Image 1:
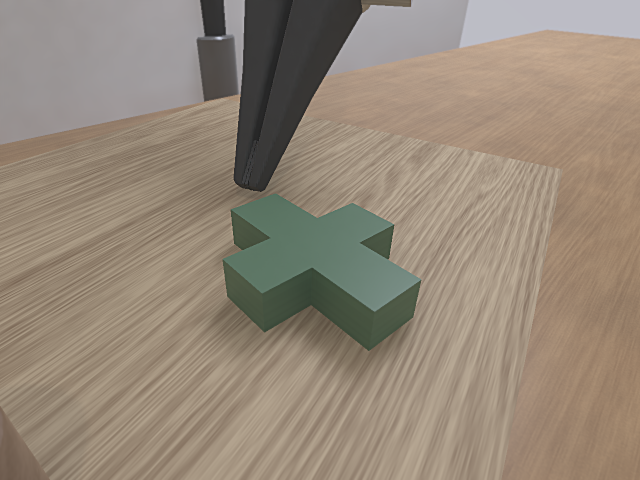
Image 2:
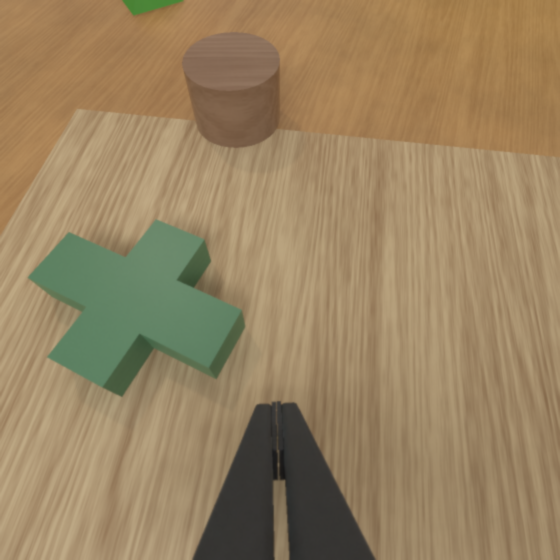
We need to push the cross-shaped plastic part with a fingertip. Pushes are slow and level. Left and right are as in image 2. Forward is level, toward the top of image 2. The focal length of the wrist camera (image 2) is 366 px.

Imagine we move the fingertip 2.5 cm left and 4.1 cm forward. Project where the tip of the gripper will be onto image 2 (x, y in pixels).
[217, 311]

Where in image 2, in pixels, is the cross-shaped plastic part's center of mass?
[139, 302]

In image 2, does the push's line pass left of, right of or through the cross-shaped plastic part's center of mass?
Right of it

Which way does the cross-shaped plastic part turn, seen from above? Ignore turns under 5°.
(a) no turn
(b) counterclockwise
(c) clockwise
b
